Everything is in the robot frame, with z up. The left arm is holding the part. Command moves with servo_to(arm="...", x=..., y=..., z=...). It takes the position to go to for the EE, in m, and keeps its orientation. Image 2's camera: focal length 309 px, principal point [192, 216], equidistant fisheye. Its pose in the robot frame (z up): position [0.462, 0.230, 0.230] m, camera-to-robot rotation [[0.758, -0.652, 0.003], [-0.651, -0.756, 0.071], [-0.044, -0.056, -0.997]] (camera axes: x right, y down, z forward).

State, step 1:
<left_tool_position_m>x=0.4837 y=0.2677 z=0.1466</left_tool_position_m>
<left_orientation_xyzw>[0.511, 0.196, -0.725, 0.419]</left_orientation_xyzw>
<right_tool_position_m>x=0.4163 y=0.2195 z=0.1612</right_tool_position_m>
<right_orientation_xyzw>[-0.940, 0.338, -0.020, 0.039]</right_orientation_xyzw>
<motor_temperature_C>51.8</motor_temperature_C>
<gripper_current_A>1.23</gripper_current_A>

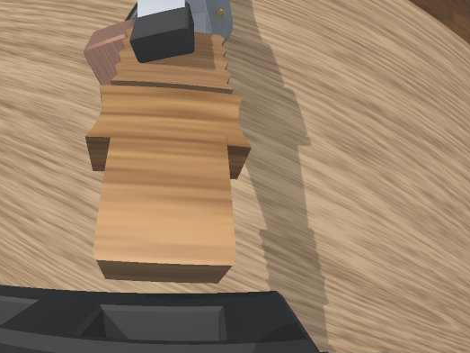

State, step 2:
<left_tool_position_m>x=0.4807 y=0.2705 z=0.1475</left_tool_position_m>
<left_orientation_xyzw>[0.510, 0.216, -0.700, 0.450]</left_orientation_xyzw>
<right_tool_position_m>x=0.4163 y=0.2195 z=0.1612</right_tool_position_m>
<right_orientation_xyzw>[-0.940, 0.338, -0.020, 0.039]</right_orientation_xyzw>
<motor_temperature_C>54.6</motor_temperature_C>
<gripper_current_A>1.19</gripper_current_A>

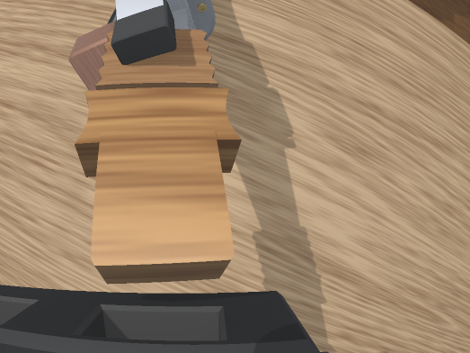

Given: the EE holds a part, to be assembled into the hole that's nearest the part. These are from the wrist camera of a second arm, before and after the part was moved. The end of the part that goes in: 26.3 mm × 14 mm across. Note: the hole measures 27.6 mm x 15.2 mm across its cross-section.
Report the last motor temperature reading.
54.6 C
